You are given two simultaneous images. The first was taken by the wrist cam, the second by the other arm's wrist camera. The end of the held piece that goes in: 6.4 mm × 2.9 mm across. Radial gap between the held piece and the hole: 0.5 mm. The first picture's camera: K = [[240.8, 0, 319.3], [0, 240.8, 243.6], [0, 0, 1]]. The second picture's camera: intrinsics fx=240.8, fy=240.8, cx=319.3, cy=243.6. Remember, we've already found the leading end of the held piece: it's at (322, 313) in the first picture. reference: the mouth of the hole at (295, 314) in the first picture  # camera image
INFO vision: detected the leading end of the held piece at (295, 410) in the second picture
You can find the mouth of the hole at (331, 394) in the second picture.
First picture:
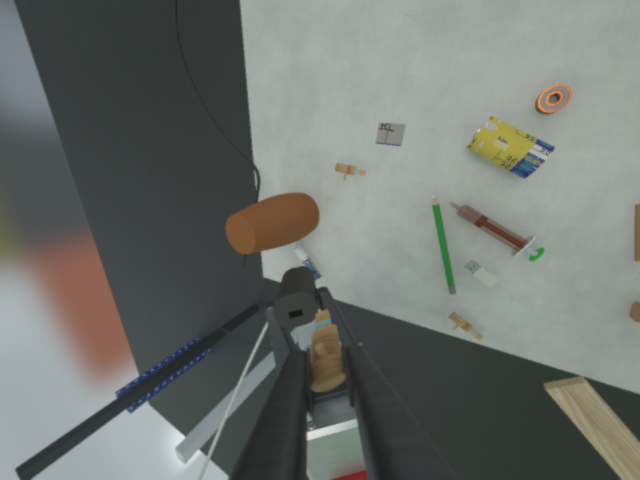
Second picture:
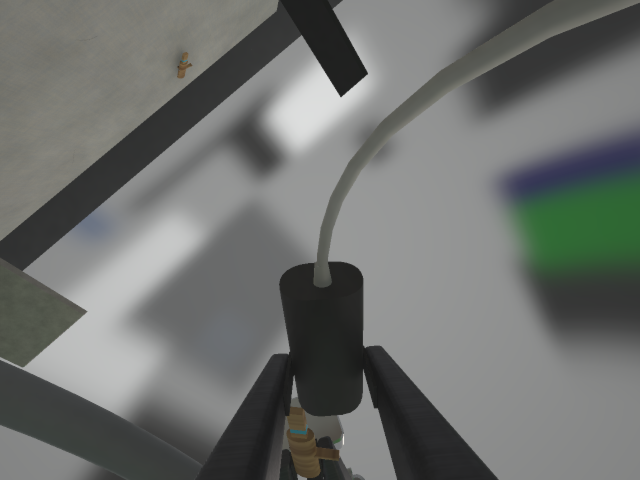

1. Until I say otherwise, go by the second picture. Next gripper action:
Turn the held piece 11° clockwise, as seen from its rear end. Move the held piece 14.3 mm right and 2.9 mm to the near side. Then push it straight in.

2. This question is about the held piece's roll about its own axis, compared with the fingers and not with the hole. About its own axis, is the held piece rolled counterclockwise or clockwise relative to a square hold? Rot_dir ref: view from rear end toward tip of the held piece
counterclockwise

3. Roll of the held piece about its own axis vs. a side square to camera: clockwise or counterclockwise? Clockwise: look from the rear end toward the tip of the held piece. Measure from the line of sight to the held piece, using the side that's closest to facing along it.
counterclockwise
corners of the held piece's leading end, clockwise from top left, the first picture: (315, 314), (327, 308), (329, 313), (317, 319)
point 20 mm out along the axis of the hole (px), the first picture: (293, 335)
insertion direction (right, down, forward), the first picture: [-0.05, -0.20, 0.98]
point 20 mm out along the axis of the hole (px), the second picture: (333, 426)
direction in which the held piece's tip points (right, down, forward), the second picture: [-0.09, -0.91, -0.41]
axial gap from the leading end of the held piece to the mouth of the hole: 10.0 mm
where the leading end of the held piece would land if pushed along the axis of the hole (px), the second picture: (292, 394)
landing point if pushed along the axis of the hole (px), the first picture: (321, 304)

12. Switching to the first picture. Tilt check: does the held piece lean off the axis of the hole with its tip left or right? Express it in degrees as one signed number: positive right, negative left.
1
